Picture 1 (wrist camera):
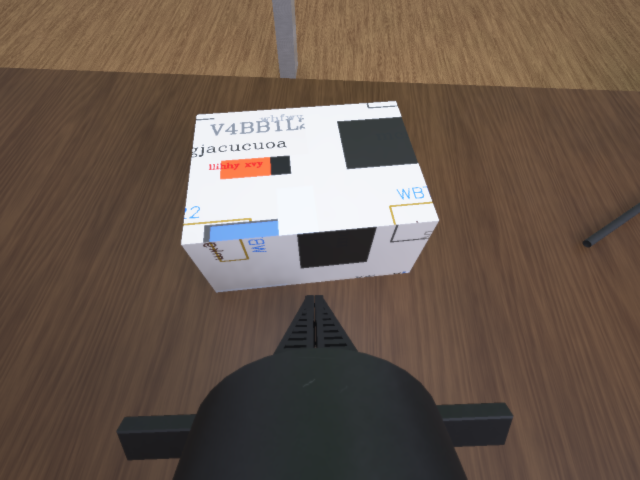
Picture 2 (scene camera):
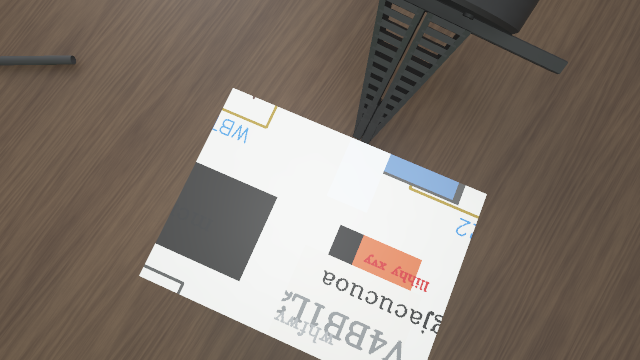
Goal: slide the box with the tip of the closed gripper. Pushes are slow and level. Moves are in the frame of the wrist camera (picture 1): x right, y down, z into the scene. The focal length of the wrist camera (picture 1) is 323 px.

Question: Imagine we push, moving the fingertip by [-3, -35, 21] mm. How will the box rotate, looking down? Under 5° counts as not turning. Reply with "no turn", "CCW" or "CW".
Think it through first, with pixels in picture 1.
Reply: The push goes from [314, 308] to [310, 241].
In picture 1, it goes mostly up.
The center of mass is at [306, 196]. Projected to the push's height, it's at [307, 217].
The push's line passes through the center of mass.
Pushing up, through the center of mass, slides it with almost no turn.
Answer: no turn
